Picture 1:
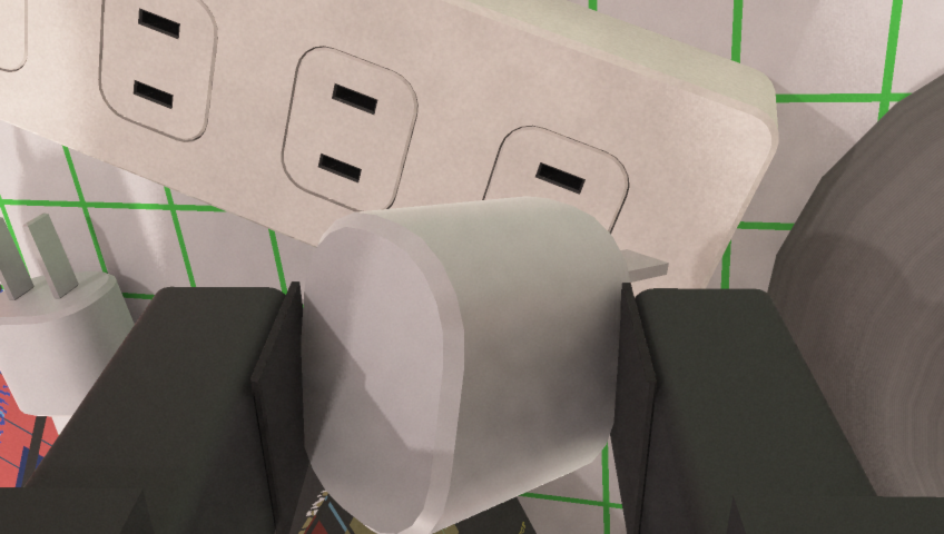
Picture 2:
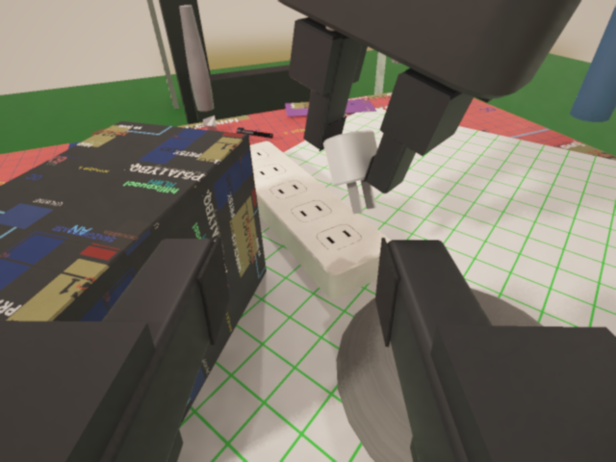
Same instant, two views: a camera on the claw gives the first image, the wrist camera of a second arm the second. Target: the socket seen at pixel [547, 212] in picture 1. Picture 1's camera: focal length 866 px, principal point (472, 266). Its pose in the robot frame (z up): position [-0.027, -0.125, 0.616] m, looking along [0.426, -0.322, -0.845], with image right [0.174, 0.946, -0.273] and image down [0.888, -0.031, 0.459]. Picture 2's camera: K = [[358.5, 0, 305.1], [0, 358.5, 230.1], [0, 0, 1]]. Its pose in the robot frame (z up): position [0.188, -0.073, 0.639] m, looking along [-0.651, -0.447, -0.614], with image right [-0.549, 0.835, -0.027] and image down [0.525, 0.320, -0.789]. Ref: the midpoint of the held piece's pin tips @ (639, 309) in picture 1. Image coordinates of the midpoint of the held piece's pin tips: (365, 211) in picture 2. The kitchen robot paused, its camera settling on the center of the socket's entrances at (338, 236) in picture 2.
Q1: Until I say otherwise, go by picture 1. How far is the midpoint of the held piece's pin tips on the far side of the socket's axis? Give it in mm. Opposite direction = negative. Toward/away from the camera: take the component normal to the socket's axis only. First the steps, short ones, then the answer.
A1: Picture 1: tip at (639, 309), socket at (547, 212)
Picture 2: tip at (365, 211), socket at (338, 236)
Let g be the gap along the axis, d the offset away from picture 1's camera, and s the offset to the right in picture 1
s ≈ 16.8 mm
In picture 1 it looks 5.9 mm out along the axis: 0.45 g + 0.88 d - 0.12 s = 5.9
In picture 2 it looks 15.5 mm out along the axis: 0.78 g - 0.39 d - 0.49 s = 15.5
Solving: g = 27.8 mm, d = -5.2 mm
=> -5.2

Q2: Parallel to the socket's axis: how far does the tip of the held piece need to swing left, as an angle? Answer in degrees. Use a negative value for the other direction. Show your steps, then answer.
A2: Tip at (639, 309)
30 mm back along its center line: (470, 353)
If it were straight, that would be at (606, 463)
The difference has a component of 164.6 px left
At about 10.06 px/mm, that's 164.6 / 10.06 = 16.4 mm
Its rear end leans asin(16.4 / 30) = 33° that way, so its tip points right
=> 33

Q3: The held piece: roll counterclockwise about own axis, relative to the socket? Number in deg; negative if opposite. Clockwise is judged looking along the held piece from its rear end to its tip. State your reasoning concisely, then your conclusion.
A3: Across its tip, its midline runs from (630, 360) to (649, 255)
Matched to the socket, that would run from (618, 353) to (662, 262)
So it's rolled about 17° counterclockwise
=> 17

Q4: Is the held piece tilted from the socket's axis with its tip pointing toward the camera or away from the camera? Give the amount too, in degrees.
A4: away, 7°

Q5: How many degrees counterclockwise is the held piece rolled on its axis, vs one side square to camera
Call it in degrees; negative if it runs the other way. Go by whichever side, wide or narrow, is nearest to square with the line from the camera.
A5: -30

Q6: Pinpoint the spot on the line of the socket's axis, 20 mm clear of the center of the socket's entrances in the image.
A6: (518, 270)

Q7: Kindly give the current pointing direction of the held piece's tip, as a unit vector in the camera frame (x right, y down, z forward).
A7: [0.71, -0.12, 0.69]

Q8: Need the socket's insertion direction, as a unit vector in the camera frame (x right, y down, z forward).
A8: [0.27, -0.46, 0.85]

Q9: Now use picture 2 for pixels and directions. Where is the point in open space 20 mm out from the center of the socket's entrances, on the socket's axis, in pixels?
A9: (339, 211)

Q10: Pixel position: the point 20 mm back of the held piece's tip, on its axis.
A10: (357, 177)

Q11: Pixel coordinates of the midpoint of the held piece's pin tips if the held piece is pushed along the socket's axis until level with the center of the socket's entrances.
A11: (361, 247)

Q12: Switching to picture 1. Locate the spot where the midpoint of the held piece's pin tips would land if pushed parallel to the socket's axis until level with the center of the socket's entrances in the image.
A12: (659, 218)

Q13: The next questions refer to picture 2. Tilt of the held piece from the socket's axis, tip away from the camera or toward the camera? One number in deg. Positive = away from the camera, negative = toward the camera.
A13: -30

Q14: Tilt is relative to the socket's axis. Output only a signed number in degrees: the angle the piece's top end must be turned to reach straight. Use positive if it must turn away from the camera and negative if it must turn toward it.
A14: -30
